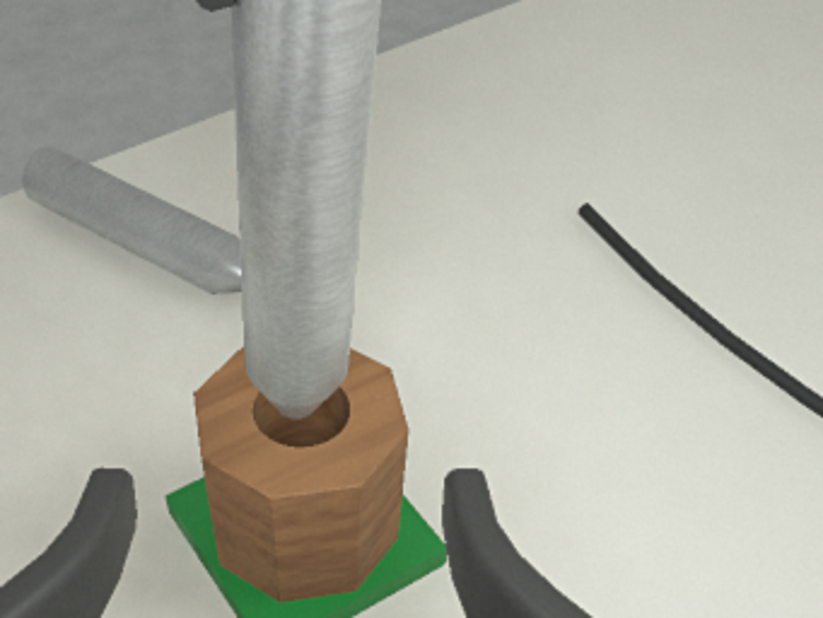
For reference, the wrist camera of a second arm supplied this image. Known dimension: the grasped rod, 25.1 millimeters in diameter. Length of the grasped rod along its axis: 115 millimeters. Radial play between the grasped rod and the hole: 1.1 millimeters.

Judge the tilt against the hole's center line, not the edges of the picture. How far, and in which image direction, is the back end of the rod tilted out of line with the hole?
3° to the right

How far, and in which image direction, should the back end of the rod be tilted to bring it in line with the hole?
3° to the left

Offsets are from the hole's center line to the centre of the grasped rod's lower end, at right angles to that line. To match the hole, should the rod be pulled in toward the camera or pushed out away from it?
Pushed out

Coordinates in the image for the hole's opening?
(301, 409)

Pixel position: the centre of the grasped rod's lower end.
(295, 403)

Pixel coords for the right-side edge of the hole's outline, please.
(350, 407)

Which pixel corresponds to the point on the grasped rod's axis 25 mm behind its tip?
(297, 333)

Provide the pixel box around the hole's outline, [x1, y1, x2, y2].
[253, 373, 350, 447]

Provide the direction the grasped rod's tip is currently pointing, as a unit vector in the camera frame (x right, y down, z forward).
[-0.05, 0.57, 0.82]

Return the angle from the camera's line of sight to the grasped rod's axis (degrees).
40

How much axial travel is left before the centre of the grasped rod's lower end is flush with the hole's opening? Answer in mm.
18.1 mm

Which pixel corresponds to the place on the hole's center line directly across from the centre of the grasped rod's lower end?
(299, 363)

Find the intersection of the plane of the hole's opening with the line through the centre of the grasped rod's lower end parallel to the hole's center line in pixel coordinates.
(297, 447)

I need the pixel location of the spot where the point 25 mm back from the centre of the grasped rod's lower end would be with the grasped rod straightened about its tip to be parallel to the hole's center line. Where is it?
(292, 331)
